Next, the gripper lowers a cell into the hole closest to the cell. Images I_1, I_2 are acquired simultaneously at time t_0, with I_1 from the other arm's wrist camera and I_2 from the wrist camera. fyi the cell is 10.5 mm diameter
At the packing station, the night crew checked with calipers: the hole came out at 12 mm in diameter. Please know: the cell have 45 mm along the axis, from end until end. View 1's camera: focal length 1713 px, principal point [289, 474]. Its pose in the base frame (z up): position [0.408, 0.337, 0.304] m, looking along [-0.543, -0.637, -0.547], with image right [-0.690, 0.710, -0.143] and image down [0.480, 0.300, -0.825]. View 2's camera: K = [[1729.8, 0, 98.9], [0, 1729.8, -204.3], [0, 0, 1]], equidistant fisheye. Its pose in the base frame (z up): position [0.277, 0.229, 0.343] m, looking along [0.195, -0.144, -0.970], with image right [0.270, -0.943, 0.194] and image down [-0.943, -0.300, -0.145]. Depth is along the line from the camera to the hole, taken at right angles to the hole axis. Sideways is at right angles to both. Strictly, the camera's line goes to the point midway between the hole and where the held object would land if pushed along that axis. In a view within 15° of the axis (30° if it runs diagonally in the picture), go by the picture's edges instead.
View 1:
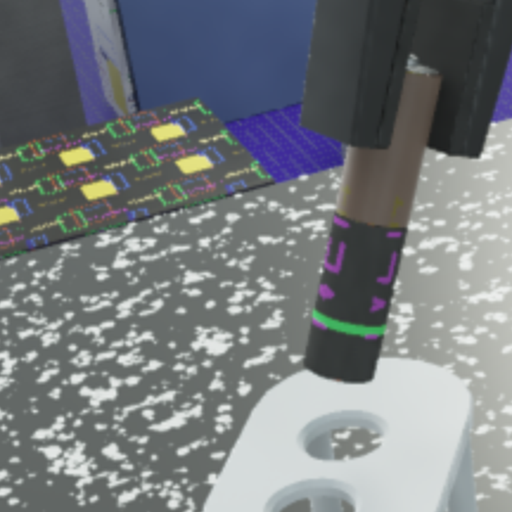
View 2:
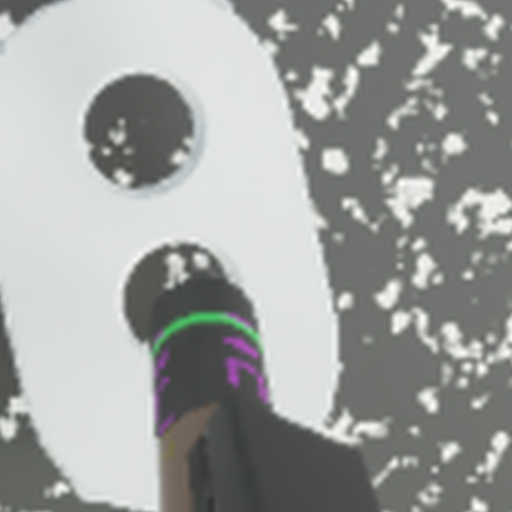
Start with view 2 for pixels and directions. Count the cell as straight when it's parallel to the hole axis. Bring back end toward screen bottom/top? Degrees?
Toward screen top, 24°

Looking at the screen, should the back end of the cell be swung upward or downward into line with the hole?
upward

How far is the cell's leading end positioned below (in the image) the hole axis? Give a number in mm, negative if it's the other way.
0.7

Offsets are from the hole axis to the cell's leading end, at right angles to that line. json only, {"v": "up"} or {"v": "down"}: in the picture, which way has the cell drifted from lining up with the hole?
{"v": "down"}

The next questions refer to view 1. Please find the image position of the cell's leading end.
[338, 373]

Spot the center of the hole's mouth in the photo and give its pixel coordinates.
[342, 435]

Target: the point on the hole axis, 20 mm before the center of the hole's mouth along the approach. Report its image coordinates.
[324, 315]

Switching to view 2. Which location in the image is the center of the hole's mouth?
[180, 300]

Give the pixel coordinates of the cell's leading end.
[202, 321]

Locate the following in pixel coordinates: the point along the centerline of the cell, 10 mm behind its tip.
[209, 375]

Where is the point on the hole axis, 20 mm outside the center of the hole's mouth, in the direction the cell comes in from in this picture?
[233, 329]

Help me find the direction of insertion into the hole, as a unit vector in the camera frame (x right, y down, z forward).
[-0.19, 0.15, 0.97]

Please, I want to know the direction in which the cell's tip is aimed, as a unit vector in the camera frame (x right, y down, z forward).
[-0.01, -0.23, 0.97]

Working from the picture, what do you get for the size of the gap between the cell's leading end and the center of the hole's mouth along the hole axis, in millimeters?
10.2 mm

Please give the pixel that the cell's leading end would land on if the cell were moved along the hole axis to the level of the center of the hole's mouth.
[177, 306]

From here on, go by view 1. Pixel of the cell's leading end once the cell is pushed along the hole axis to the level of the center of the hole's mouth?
[346, 433]
